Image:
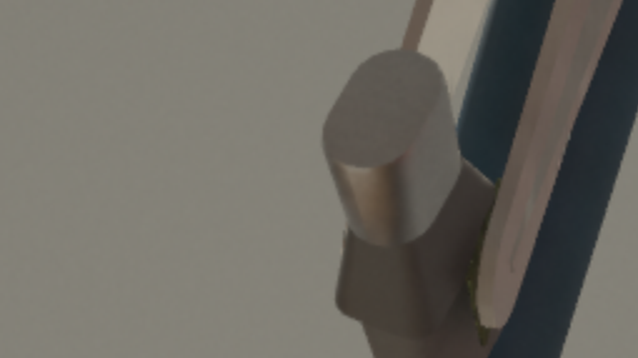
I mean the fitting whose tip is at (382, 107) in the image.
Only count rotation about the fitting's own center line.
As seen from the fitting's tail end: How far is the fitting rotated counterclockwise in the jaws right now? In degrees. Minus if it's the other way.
11

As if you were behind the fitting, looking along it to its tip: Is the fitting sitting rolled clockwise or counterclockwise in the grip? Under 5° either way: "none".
Counterclockwise

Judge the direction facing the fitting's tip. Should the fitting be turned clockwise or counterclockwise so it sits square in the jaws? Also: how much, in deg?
Counterclockwise, 11°

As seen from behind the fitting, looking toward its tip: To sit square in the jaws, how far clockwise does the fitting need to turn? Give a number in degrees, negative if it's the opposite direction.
11
